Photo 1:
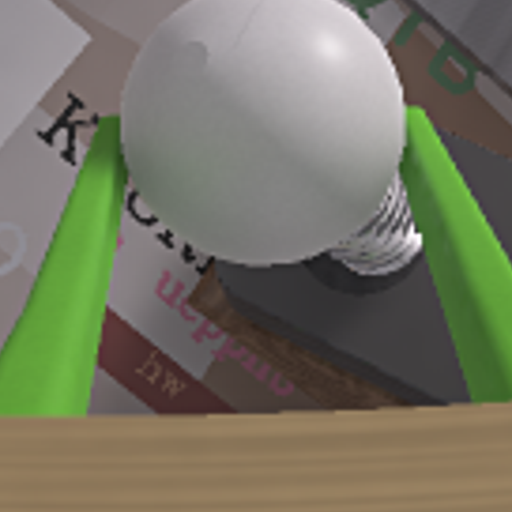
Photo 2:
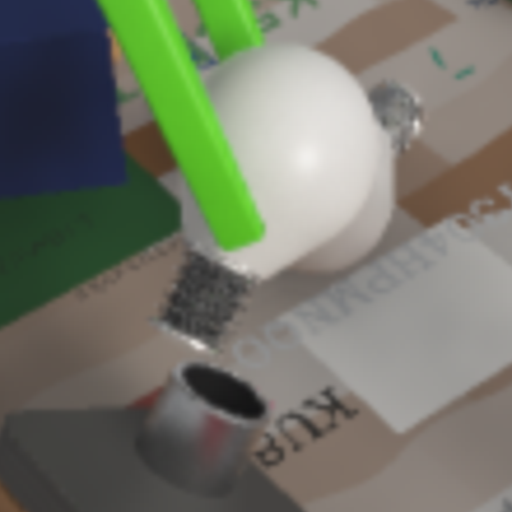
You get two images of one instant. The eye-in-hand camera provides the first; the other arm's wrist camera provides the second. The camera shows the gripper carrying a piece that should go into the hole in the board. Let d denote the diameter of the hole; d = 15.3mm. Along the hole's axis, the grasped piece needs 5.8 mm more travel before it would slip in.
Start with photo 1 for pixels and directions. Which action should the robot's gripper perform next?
Tilt the piece's tail end 20.6° to the right, pivoting on its leading end. Move the piece 3.1 mm to the left and 9.5 mm further from the camera. Then slide it straight in.
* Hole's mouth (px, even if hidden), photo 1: (353, 187)
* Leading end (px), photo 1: (384, 226)
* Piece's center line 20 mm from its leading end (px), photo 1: (312, 165)
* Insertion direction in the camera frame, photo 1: [0.18, 0.62, 0.76]
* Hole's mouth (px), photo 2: (223, 391)
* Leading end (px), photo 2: (184, 341)
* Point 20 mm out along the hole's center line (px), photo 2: (280, 285)
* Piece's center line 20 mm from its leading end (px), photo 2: (241, 224)
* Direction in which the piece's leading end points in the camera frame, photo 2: [-0.44, 0.88, 0.17]
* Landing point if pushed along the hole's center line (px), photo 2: (169, 372)
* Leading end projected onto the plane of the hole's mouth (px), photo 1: (387, 245)

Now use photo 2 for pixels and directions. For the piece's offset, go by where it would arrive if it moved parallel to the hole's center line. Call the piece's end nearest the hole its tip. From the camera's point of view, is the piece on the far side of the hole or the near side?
The near side
